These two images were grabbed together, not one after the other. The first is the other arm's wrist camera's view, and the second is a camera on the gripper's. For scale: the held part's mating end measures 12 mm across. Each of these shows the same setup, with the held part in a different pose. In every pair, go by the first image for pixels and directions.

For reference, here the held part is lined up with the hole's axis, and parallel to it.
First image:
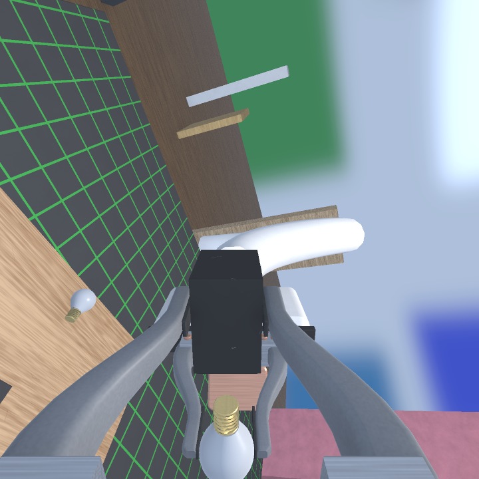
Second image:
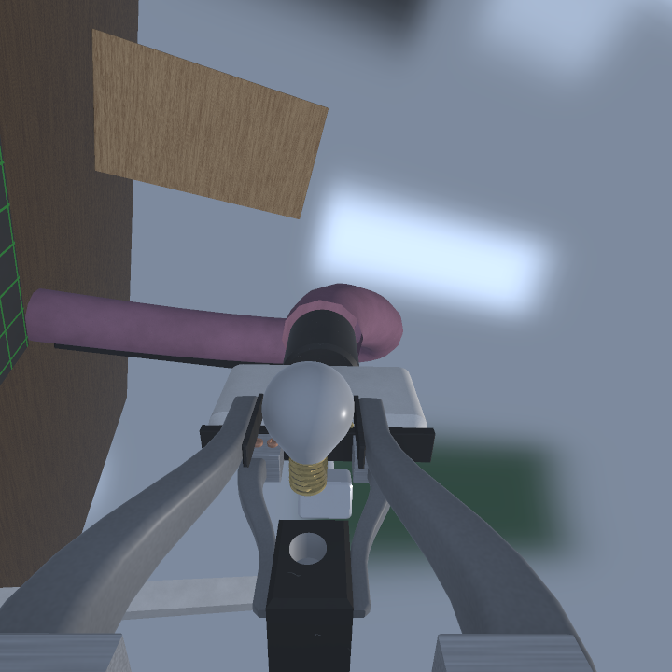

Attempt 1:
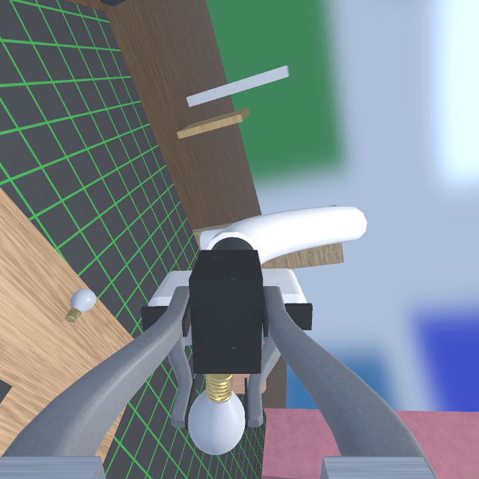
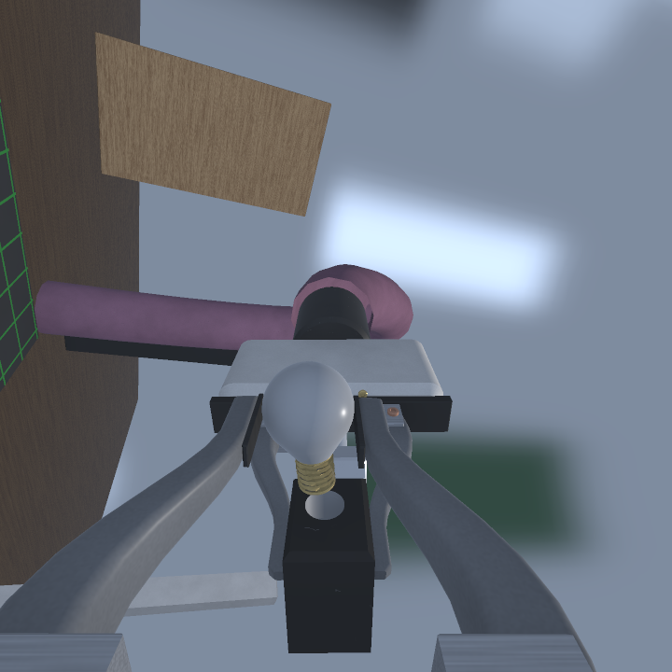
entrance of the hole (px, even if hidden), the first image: (225, 353)

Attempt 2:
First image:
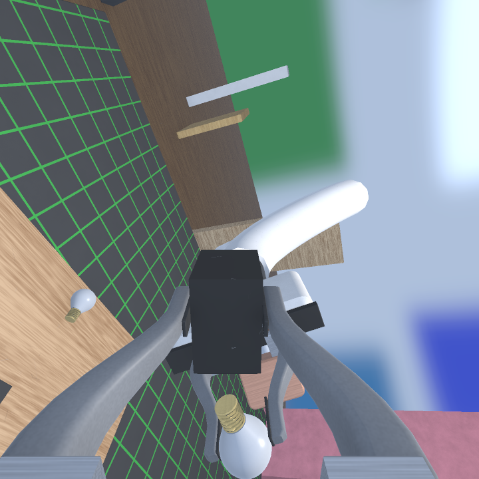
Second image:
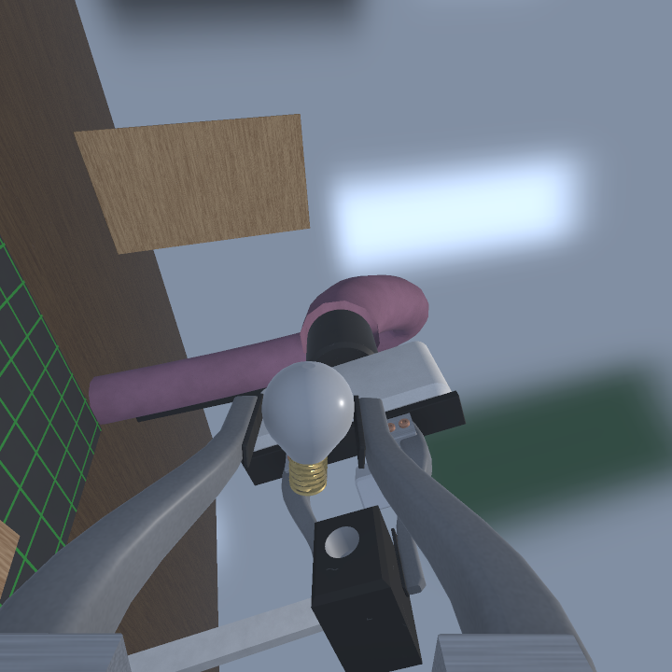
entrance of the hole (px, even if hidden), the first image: (225, 353)
